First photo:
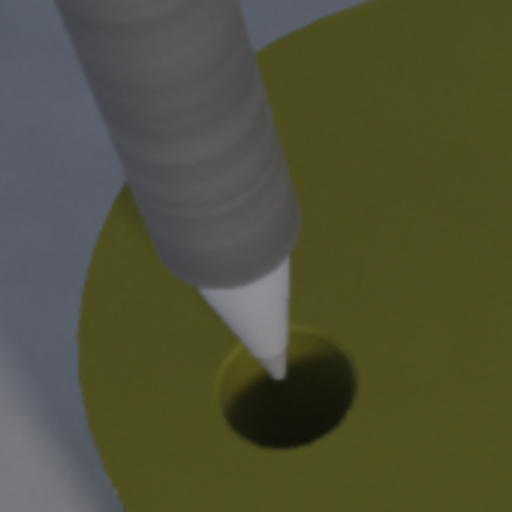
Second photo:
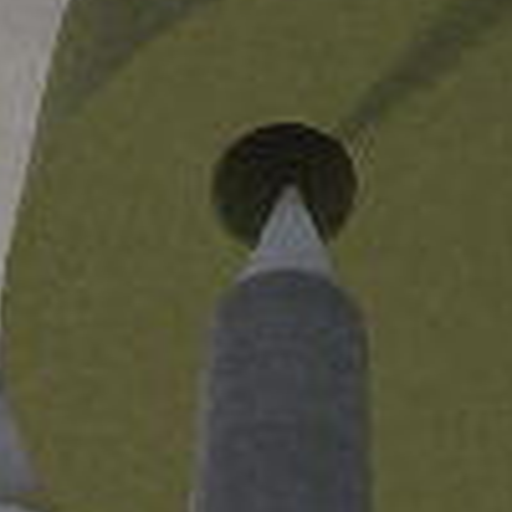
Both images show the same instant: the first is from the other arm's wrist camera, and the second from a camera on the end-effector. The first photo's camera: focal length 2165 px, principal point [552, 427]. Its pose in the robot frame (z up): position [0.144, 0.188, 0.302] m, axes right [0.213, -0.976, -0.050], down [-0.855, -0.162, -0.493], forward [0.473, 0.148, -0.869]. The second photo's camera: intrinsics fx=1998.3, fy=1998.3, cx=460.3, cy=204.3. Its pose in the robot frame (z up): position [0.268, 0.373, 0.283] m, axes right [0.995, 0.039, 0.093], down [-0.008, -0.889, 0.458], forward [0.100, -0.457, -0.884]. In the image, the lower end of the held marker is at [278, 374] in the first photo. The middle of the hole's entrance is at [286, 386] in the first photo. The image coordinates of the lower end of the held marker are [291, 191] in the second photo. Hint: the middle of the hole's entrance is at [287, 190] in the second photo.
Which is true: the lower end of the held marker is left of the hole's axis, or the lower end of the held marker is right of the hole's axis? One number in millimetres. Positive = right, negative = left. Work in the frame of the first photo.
-0.4
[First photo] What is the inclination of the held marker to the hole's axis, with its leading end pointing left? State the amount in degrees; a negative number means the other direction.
-1
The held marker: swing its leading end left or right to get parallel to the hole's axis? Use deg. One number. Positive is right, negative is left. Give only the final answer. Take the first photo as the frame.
-1
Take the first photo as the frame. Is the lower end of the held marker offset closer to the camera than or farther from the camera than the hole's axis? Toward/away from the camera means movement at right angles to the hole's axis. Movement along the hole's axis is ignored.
Farther
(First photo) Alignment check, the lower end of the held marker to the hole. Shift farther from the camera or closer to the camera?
Closer
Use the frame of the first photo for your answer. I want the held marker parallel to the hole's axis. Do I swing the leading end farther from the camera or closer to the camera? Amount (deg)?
1° closer
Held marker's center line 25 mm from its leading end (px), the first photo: [242, 269]
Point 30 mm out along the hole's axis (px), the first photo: [245, 254]
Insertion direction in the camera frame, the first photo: [0.05, 0.49, 0.87]
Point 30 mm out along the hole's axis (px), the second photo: [291, 315]
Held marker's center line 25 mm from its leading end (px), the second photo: [288, 294]
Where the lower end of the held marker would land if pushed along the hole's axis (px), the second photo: [291, 184]
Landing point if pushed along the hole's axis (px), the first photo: [281, 382]
